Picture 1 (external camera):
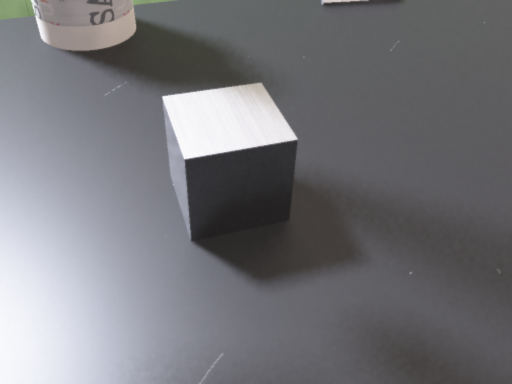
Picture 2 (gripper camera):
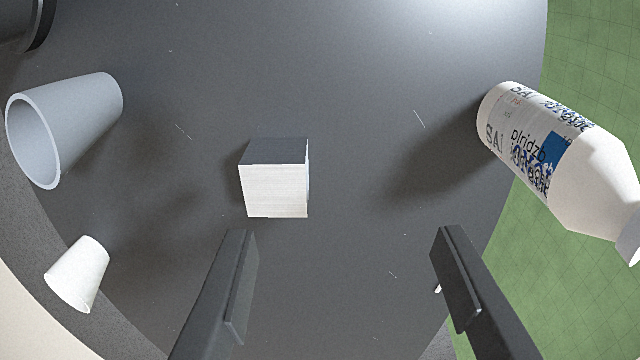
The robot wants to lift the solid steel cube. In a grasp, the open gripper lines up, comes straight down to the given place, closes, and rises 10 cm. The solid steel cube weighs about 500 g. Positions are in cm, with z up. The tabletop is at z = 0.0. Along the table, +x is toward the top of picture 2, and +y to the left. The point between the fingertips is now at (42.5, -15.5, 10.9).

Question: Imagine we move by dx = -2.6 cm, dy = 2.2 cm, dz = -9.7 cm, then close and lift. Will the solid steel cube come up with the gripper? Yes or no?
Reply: No

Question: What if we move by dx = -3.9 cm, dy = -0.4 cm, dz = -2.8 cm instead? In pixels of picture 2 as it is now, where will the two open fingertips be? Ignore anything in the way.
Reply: (284, 257) and (405, 254)

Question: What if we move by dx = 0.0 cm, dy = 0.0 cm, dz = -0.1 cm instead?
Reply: (257, 242) and (432, 238)
